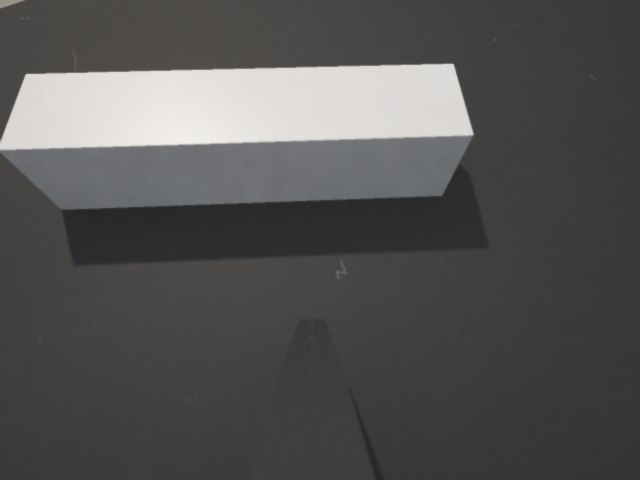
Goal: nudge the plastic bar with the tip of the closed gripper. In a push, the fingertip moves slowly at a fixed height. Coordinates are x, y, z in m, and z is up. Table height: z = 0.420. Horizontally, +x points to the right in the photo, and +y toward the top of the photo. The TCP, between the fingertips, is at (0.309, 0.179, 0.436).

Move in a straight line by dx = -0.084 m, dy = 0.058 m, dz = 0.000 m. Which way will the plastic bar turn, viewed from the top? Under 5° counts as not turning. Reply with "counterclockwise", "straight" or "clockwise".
clockwise

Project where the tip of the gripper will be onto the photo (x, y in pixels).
(50, 150)

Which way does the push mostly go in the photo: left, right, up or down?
left

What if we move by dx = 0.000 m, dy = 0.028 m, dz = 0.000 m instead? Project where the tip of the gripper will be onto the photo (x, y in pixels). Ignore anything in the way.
(312, 235)
